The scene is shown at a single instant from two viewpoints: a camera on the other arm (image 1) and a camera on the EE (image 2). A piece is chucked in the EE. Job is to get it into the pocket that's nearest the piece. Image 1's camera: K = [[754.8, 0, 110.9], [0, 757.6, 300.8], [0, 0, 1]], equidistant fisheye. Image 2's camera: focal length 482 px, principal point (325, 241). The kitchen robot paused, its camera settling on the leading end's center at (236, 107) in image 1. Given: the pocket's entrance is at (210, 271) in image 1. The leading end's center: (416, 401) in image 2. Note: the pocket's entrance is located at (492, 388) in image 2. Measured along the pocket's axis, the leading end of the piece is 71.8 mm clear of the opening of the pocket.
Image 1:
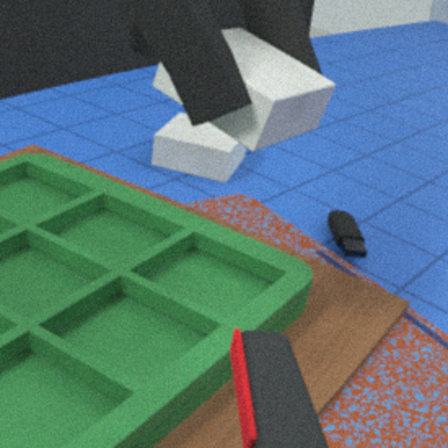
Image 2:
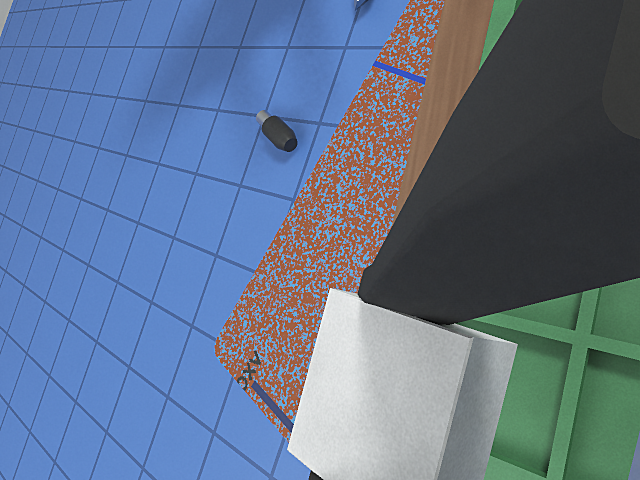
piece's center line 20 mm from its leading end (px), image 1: (255, 61)
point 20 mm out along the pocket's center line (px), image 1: (217, 229)
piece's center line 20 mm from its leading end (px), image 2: (367, 401)
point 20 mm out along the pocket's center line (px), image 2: (476, 390)
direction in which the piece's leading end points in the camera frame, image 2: [0.73, 0.21, 0.65]
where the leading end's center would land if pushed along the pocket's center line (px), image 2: (491, 391)
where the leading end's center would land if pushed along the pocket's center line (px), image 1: (211, 270)
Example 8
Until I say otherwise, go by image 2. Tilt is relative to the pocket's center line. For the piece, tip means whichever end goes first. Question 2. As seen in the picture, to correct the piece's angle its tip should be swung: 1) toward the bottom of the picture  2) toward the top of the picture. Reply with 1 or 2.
2
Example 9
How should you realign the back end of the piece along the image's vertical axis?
Tilt it down
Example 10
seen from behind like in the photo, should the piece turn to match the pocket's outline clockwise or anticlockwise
anticlockwise
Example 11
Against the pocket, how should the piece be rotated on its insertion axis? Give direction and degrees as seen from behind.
Anticlockwise 3°
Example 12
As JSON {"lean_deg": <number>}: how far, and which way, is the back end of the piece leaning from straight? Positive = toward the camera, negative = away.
{"lean_deg": -12}
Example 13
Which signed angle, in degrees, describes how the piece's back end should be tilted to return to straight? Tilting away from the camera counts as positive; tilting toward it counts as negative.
-12°
